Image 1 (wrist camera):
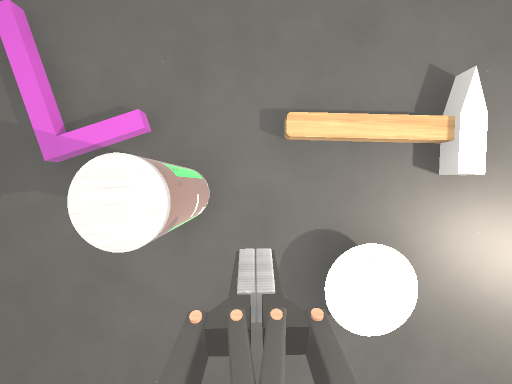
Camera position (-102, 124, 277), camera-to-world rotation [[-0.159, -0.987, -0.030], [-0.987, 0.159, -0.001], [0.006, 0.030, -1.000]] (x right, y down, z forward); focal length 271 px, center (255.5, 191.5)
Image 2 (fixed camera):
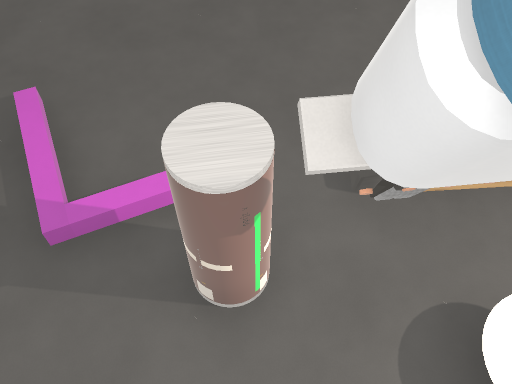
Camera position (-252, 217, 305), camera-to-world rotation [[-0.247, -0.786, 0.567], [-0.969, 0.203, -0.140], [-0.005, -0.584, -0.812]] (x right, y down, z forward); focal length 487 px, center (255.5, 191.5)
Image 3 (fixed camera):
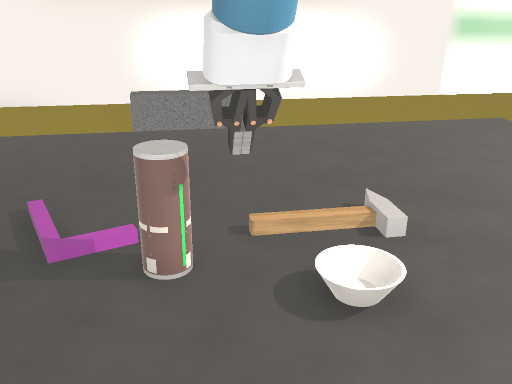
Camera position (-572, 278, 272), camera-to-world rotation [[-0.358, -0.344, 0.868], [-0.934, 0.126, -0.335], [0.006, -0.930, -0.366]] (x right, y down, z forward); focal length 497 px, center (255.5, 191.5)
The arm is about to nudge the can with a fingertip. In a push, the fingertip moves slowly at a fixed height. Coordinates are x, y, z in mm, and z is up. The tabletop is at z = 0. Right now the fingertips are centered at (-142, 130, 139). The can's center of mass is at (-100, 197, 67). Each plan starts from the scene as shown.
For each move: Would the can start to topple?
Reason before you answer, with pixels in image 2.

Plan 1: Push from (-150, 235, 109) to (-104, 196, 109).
Center of mass: (225, 218)
Path: (160, 277) to (225, 180)
The push is 109 mm up, and the edge of the base is 26 mm past the center of mass.
Tipping takes table friction over about 0.2, and most tables have more.
Answer: Yes.

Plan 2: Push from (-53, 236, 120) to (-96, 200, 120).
Center of mass: (225, 218)
Path: (131, 109) to (211, 156)
The push is 120 mm up, and the edge of the base is 26 mm past the center of mass.
Tipping takes table friction over about 0.2, and most tables have more.
Answer: Yes.

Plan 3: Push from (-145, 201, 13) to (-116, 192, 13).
Center of mass: (225, 218)
Path: (239, 326) to (243, 281)
The push is 13 mm up, and the edge of the base is 26 mm past the center of mass.
Tipping takes table friction over about 2.0, and most tables have less.
Answer: No.
